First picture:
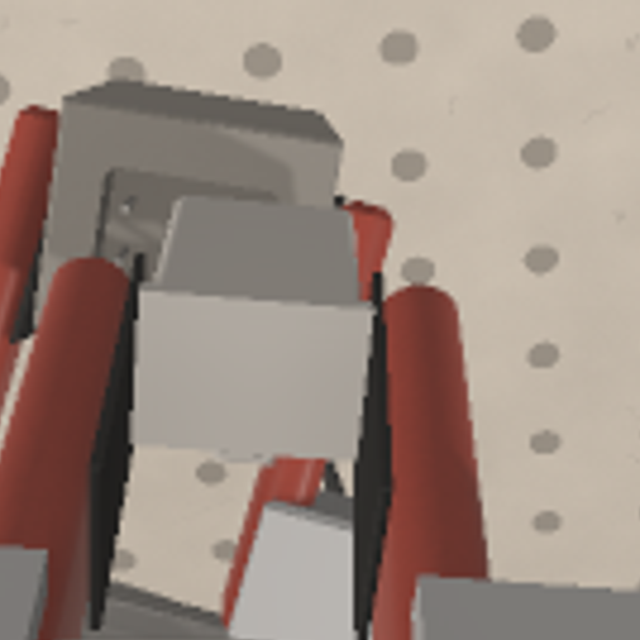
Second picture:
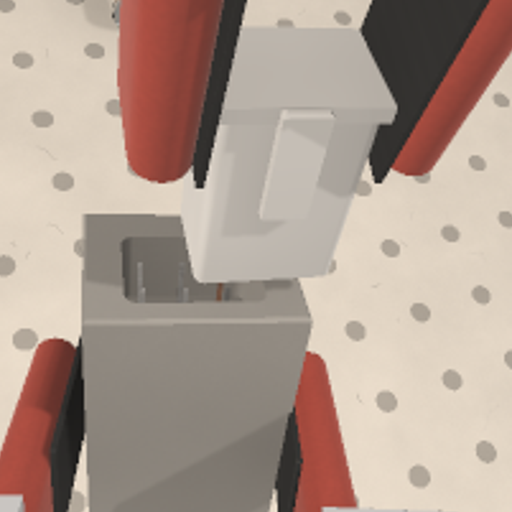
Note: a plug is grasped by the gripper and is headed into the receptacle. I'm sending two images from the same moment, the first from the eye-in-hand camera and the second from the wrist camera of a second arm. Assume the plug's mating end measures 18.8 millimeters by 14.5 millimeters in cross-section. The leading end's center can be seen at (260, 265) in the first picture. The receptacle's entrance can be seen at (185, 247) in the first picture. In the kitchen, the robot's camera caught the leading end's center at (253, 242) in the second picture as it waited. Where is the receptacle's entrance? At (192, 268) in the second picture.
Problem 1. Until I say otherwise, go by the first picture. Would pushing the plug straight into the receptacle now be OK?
No. Swing the plug's back end 11° toward the top of the picture, pivoting on its leading end. Turn it 4° clockwise, as seen from its back end. Move the plug 8.2 mm to the left and 1.3 mm toward the top of the picture. Then slide it straight in.
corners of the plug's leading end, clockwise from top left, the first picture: (175, 193), (354, 209), (341, 334), (167, 320)
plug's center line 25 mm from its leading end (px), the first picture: (251, 363)
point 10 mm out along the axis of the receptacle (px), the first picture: (180, 262)
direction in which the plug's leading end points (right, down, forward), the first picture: [-0.04, -0.36, 0.93]
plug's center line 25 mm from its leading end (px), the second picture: (286, 89)
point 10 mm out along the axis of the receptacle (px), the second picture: (197, 208)
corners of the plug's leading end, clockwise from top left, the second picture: (178, 207), (304, 203), (330, 277), (194, 285)
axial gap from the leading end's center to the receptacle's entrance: 4.6 mm
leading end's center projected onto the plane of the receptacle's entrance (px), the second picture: (249, 268)
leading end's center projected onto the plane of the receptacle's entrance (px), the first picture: (260, 258)
